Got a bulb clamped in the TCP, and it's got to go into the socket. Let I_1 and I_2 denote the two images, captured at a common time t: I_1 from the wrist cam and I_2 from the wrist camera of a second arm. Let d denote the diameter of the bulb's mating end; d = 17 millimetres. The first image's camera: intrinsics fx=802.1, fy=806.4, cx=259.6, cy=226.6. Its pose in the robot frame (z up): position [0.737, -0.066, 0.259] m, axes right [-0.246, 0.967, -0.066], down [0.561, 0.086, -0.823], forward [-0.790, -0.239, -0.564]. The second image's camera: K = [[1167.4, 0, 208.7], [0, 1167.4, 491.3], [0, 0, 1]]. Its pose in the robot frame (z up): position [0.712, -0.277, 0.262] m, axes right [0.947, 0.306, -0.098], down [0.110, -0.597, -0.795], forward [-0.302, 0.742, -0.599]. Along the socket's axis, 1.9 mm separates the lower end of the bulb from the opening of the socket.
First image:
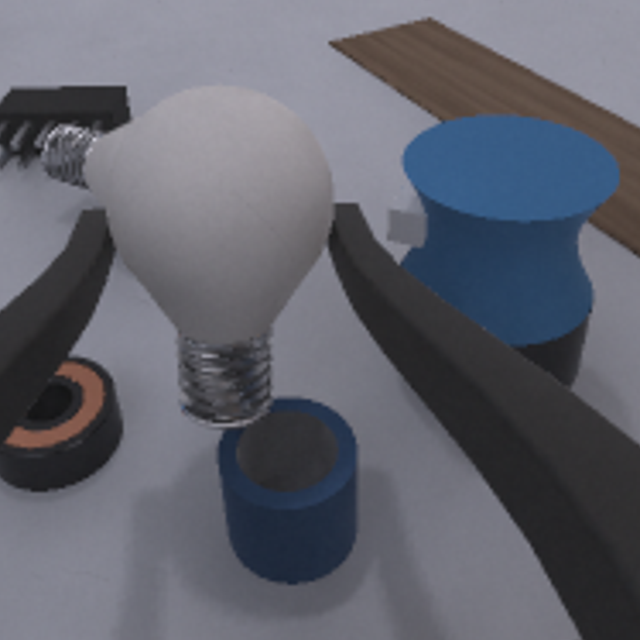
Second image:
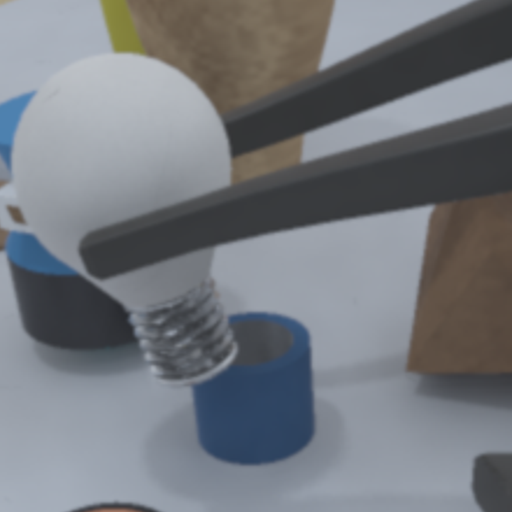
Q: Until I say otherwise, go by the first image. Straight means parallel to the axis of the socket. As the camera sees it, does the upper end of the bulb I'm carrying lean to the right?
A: Yes
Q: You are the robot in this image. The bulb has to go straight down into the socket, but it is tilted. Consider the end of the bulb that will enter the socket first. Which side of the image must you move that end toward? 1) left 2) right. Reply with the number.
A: 2
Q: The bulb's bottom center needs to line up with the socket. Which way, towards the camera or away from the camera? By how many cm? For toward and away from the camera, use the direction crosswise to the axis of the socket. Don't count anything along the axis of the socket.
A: towards, 0.99 cm
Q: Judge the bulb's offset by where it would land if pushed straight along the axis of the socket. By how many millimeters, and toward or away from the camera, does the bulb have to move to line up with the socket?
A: 9.9 mm toward the camera.
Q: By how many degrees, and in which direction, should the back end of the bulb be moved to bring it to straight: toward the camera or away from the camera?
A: 13.0°, toward the camera
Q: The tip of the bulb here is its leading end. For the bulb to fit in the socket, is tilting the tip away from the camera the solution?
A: Yes
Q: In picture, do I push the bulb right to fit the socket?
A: Yes
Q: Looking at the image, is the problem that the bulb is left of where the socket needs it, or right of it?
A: It's left of it.
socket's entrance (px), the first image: x=287, y=449
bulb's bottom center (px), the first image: x=225, y=404
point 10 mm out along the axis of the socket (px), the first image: x=284, y=408
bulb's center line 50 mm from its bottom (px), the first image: x=219, y=131
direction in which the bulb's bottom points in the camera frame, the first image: [0.01, 0.93, 0.36]
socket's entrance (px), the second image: x=248, y=342
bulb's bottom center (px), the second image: x=196, y=364
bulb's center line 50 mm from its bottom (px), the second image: x=96, y=103
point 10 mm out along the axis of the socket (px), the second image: x=244, y=295
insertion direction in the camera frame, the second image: [0.10, 0.79, 0.60]
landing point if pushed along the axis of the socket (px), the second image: x=197, y=373
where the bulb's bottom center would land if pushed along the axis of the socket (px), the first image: x=226, y=411
